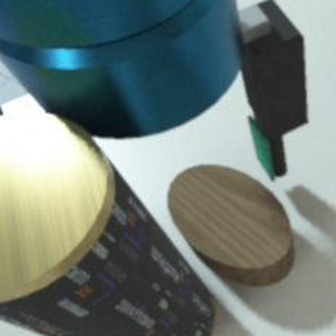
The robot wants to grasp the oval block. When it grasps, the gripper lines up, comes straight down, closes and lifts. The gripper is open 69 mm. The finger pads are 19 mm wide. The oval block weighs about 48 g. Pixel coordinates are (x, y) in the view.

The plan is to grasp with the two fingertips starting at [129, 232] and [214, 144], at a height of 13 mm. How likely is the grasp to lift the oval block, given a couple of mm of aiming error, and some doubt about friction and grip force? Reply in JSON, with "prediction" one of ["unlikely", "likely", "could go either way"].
{"prediction": "unlikely"}
